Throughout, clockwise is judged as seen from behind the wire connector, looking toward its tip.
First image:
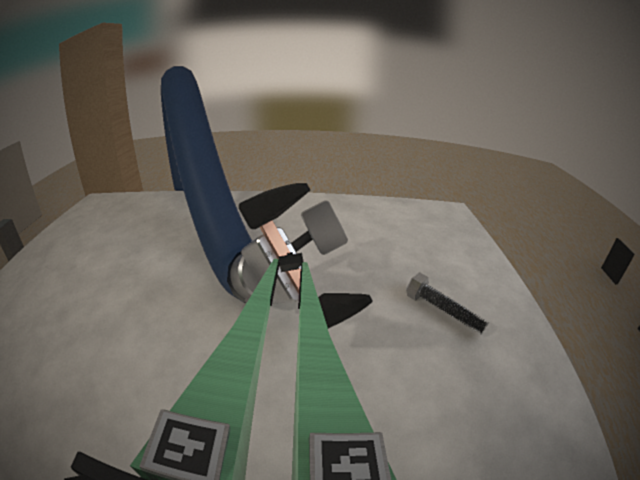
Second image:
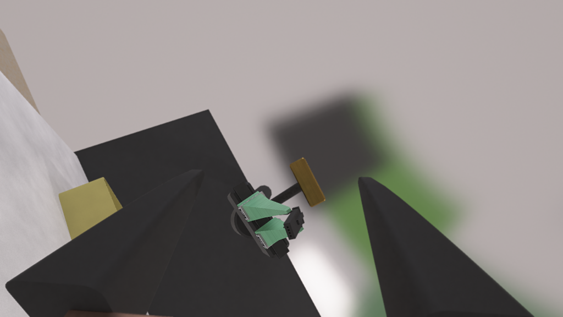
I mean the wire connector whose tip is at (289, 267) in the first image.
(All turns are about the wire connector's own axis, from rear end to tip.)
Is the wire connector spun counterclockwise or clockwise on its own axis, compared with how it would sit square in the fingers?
counterclockwise
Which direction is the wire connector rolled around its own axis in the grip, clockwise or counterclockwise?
counterclockwise
